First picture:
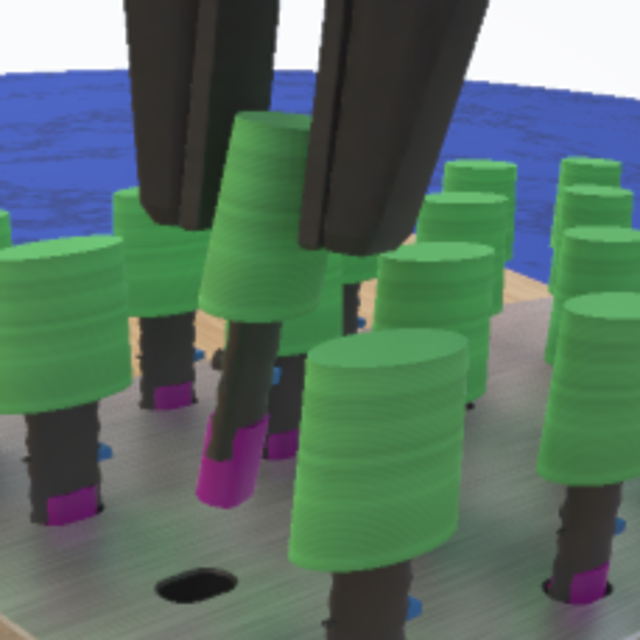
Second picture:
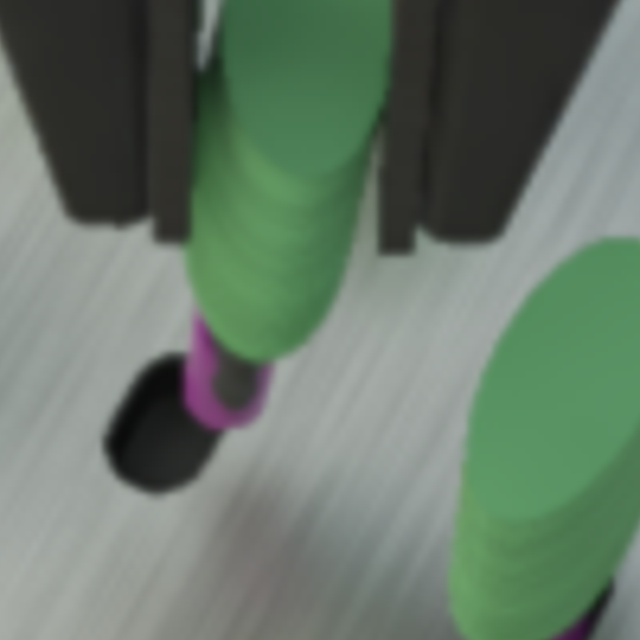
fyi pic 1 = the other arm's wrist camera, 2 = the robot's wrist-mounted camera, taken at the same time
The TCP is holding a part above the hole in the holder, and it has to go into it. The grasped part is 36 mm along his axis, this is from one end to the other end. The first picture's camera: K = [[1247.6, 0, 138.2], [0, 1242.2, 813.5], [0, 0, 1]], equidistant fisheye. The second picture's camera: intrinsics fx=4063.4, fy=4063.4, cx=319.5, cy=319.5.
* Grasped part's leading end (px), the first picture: (224, 494)
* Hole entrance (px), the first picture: (196, 585)
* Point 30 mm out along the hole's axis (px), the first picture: (198, 294)
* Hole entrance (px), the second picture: (170, 421)
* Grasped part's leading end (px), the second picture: (227, 372)
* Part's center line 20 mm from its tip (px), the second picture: (269, 190)
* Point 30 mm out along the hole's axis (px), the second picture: (139, 186)
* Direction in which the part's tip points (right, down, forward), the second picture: [-0.12, 0.45, 0.88]
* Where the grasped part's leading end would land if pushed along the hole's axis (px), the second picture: (235, 453)
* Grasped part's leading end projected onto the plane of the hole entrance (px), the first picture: (222, 600)
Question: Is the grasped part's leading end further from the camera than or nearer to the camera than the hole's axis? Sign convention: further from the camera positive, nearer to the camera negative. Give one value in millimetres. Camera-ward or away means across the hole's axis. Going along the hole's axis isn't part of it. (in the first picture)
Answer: -3
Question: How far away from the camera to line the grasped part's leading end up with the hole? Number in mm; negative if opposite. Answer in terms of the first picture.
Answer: +3
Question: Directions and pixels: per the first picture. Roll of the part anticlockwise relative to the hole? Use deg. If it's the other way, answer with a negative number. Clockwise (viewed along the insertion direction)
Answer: +25
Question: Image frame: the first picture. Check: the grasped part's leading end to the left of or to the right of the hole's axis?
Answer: Right
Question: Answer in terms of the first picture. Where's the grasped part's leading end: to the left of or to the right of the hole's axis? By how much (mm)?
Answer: 3 mm right
